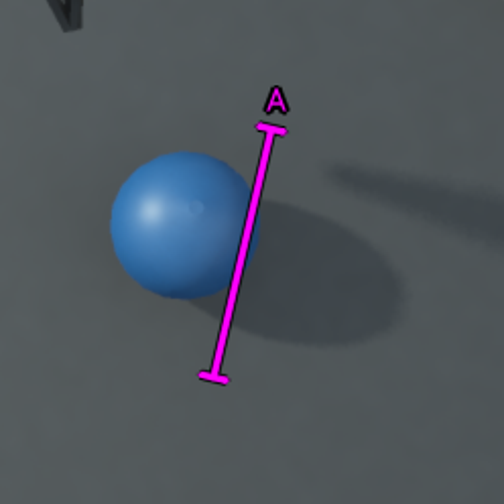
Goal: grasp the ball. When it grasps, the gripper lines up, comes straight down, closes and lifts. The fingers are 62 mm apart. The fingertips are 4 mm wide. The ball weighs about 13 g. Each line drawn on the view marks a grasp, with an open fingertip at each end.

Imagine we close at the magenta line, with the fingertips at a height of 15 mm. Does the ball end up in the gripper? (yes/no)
no
